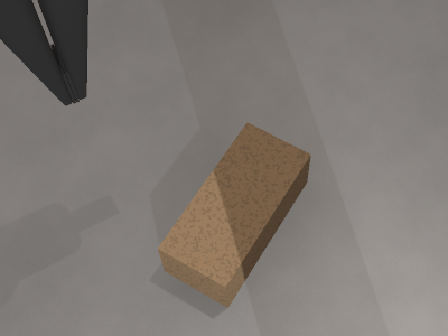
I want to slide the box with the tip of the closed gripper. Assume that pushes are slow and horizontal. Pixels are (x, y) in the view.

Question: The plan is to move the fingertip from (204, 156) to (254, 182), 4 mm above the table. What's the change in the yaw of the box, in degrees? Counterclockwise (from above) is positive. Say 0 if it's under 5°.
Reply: -27

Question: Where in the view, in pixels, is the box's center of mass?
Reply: (237, 212)

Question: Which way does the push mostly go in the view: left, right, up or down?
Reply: right
